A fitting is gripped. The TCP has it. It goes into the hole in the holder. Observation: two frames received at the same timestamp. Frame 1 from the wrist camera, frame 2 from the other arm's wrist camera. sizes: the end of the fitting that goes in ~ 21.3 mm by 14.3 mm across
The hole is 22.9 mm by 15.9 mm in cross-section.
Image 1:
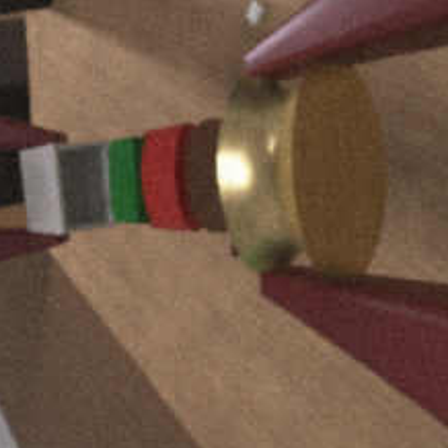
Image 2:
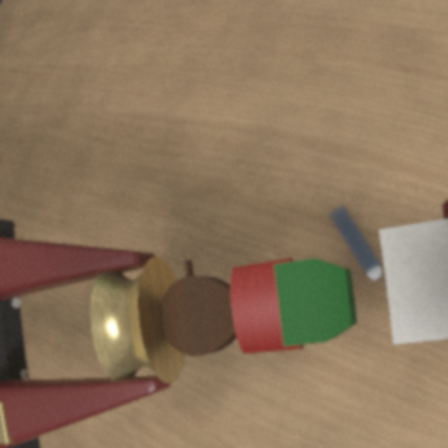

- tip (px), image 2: x=351, y=296
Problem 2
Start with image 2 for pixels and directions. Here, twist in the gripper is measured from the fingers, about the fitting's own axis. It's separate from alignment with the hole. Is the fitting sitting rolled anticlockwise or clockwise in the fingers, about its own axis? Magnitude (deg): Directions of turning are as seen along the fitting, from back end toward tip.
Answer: 0 degrees
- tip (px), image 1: x=124, y=181
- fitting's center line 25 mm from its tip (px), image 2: x=262, y=307
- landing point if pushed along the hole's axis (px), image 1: x=102, y=182
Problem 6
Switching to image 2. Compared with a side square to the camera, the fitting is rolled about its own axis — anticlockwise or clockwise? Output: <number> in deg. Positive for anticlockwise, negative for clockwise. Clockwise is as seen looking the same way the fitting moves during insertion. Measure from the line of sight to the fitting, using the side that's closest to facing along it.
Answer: +1
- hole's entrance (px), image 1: x=86, y=185
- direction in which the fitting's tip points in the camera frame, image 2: [0.89, -0.10, -0.44]
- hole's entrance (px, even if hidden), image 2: x=393, y=288
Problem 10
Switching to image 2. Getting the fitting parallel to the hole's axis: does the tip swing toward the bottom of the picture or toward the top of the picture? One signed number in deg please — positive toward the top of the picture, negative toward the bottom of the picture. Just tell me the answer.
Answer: 0
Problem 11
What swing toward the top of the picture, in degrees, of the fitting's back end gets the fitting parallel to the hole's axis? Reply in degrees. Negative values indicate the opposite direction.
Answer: 0
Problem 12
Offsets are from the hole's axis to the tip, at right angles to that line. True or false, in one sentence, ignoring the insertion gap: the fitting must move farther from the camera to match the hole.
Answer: False, it must not move farther from the camera.
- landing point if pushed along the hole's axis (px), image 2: x=396, y=290
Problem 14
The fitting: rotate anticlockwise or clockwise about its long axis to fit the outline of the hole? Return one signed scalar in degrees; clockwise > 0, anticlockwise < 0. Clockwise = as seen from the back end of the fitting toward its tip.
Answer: -3
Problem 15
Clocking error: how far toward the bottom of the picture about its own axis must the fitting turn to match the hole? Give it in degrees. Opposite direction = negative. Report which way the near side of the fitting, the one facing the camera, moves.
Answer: -3
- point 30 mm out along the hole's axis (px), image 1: x=147, y=181
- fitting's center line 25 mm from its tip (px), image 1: x=175, y=178
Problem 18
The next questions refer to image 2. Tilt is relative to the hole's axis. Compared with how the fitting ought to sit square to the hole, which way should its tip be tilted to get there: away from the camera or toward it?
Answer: Toward it
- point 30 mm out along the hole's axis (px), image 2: x=280, y=303
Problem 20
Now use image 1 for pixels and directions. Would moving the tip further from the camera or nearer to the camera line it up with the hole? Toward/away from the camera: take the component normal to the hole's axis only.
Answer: nearer
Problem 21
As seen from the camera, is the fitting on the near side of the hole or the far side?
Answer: far
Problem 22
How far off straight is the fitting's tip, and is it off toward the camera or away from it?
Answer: 4°, away from the camera
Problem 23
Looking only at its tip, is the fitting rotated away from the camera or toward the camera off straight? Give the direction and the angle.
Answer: Away from the camera, 4°
